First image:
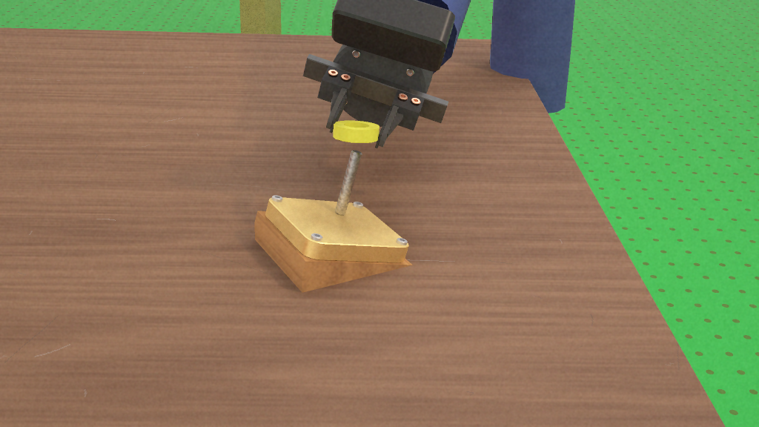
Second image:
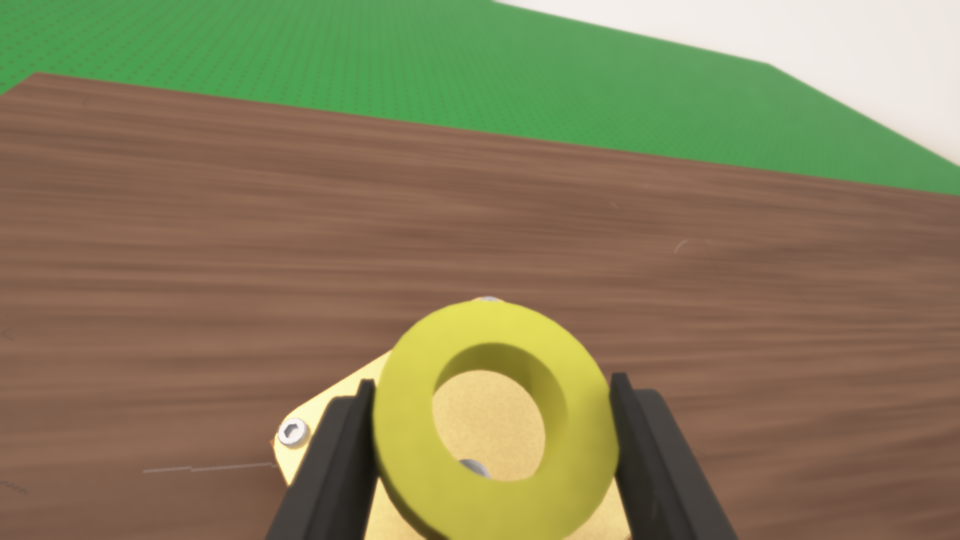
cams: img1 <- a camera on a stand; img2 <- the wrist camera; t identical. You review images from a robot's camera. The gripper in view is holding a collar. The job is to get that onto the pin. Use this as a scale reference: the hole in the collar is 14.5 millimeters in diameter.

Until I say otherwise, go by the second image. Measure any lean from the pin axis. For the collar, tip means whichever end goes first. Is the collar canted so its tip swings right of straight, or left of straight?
Left

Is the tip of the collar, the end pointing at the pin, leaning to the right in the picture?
No

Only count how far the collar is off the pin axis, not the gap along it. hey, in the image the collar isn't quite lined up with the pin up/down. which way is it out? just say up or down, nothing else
up

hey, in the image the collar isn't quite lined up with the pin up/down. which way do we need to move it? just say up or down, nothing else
down
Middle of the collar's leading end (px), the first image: (355, 138)
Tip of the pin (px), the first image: (356, 151)
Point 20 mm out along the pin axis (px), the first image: (366, 118)
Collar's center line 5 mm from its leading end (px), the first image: (356, 129)
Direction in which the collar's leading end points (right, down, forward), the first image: [-0.07, 0.96, 0.28]
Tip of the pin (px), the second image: (466, 484)
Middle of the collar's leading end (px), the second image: (485, 428)
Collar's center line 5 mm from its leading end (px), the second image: (495, 413)
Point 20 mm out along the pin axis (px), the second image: (463, 433)
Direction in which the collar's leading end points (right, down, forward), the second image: [-0.21, 0.60, 0.77]
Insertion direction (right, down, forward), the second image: [-0.01, 0.62, 0.78]
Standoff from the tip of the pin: 8.4 mm
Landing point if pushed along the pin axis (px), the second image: (484, 449)
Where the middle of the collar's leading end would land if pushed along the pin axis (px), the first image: (352, 152)
